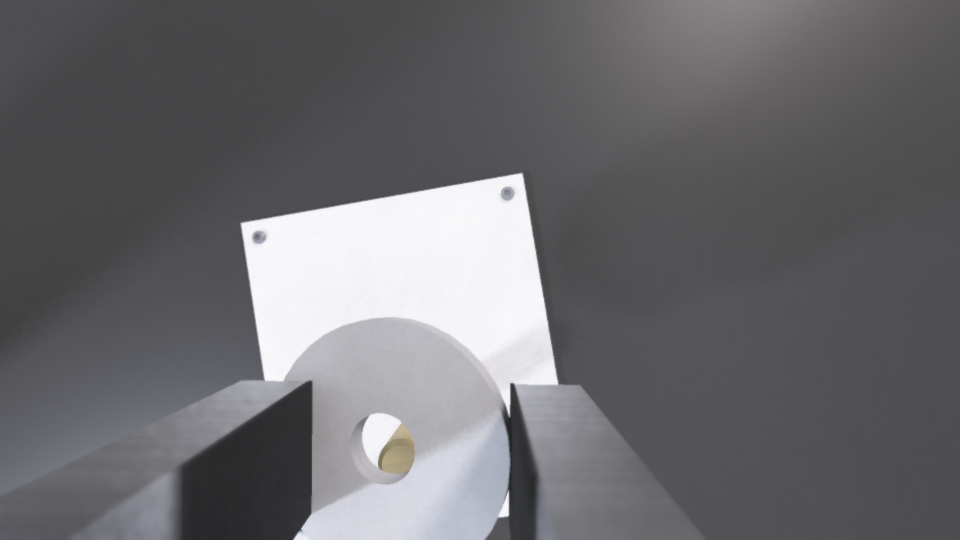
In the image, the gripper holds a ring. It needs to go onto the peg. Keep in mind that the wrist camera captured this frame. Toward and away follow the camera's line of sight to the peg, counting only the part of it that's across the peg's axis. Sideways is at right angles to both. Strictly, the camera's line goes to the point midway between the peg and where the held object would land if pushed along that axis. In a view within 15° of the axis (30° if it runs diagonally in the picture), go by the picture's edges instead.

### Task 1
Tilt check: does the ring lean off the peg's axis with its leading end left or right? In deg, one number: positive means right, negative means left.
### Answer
+9

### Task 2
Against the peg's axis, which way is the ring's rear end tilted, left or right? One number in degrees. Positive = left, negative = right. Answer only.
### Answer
+9

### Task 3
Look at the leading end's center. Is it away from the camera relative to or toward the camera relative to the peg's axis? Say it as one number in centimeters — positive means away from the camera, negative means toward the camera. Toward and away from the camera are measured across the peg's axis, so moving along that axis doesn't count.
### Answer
-1.32

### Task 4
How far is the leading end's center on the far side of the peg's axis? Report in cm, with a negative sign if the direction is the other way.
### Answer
-1.32

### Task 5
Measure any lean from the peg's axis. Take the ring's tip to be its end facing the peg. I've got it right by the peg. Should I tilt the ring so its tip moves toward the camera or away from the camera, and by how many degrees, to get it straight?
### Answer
Tip away from the camera, 6°

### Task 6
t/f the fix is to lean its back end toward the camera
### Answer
true
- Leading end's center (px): [392, 439]
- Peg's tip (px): [401, 465]
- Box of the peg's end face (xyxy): [381, 445, 420, 485]
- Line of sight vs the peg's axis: 26°
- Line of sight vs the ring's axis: 31°
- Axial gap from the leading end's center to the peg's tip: 2.10 cm
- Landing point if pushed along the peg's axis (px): [416, 406]
